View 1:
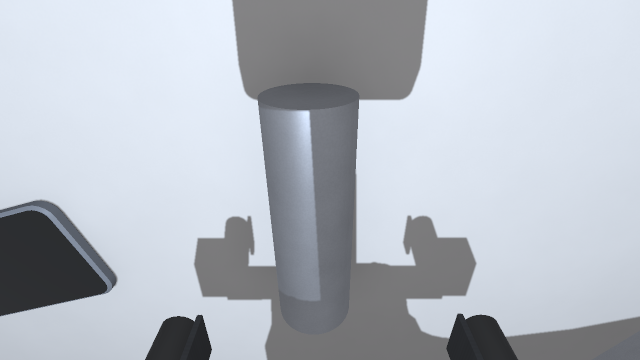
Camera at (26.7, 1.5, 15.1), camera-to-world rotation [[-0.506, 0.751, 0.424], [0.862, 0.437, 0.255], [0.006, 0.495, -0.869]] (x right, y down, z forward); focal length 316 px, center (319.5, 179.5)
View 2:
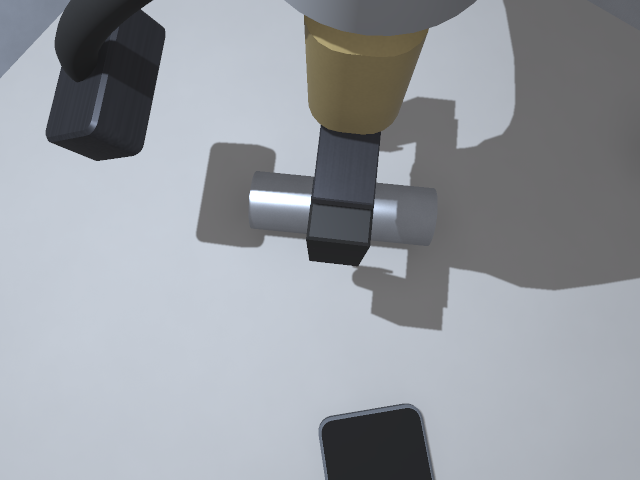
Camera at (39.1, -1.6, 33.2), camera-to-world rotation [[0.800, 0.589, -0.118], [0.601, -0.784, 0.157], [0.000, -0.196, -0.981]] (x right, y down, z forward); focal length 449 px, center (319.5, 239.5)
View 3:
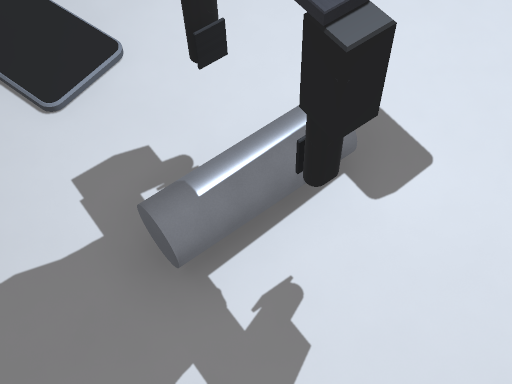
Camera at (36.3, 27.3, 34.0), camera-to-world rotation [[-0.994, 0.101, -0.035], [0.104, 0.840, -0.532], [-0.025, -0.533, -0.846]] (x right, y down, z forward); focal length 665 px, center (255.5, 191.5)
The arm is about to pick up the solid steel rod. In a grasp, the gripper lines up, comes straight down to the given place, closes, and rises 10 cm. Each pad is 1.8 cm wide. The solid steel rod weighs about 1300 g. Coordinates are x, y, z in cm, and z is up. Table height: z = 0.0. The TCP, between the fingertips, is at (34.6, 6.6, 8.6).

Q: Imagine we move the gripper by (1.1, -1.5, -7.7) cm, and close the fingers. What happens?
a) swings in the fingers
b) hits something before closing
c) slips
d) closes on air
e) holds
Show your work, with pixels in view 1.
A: Open fingertips: (217, 203) and (364, 202)
Their height above the table: 0.8 cm
Way in: clear.
The fingers overlap it by 3.3 cm from their tips.
Width at the pads: 4.0 cm
Once gripped, the pads press on it head-on.
Weight: about 1300 g
Center of mass: (312, 219), 0.2 cm horizontally from the middle of where it's gripped
The pads can hold that.
Answer: e

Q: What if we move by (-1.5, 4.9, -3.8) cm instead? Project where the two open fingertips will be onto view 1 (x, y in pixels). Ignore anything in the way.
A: (349, 270) and (524, 269)

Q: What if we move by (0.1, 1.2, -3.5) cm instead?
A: (258, 267) and (440, 267)
